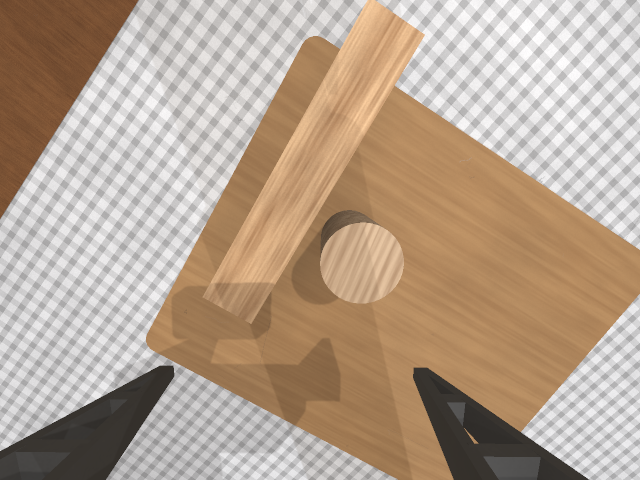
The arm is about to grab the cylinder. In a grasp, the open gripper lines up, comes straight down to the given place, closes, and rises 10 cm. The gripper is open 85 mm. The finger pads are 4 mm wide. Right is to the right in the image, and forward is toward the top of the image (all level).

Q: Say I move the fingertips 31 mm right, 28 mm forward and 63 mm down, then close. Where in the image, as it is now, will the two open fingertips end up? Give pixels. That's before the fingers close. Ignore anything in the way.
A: (282, 253) and (437, 254)

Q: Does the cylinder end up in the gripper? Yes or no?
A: Yes
